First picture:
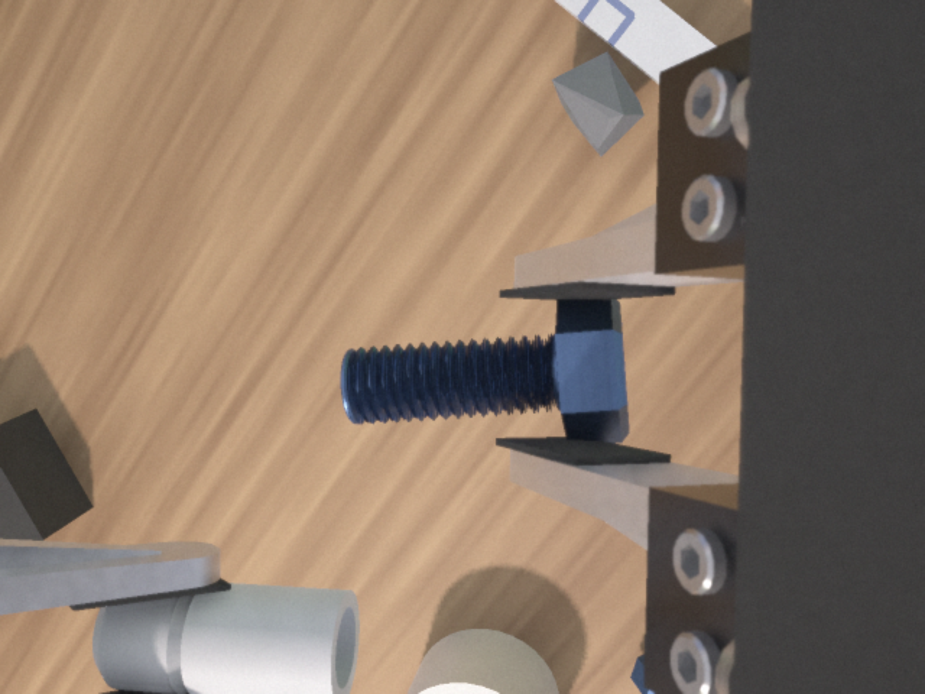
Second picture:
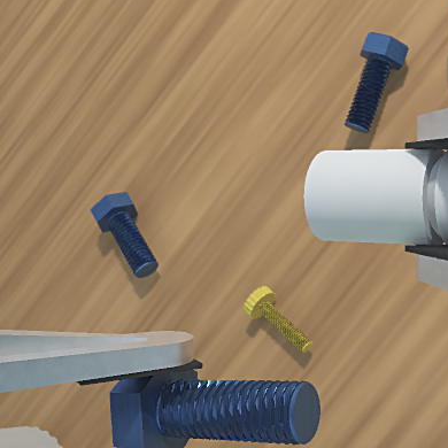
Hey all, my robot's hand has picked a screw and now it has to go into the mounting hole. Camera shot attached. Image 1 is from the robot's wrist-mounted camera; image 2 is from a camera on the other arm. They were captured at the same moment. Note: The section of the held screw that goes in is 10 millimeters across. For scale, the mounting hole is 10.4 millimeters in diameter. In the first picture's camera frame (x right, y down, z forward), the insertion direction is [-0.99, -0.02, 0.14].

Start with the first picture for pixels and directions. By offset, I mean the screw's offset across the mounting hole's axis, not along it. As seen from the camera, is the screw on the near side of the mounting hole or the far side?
near

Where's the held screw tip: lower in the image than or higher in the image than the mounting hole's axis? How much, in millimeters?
33.2 mm higher

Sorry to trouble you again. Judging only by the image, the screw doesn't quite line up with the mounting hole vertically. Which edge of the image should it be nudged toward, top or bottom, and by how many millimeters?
Bottom, 33.2 mm

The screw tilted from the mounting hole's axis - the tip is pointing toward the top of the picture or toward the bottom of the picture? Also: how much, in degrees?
5° down

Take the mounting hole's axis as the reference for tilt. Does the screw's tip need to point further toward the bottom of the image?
No

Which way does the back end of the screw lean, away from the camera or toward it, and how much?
Toward the camera, 3 degrees.

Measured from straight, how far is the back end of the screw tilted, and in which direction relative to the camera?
3°, toward the camera

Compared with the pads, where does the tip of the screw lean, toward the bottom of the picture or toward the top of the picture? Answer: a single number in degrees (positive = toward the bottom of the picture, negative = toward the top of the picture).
6

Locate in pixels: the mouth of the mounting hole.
(346, 647)

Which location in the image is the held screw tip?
(351, 386)

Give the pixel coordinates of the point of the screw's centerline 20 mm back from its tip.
(507, 375)

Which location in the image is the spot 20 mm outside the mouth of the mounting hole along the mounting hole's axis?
(496, 658)

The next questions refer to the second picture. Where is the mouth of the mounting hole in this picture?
(326, 195)

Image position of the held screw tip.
(307, 412)

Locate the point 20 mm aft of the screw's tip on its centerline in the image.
(203, 409)

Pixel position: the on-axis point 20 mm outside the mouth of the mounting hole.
(227, 194)

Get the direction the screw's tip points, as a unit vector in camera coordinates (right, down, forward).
[0.91, -0.09, -0.40]

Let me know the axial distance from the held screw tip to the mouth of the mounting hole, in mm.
1.1

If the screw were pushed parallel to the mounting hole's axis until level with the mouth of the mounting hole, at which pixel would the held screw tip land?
(313, 413)

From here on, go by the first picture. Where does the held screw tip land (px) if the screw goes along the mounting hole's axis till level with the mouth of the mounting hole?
(343, 386)
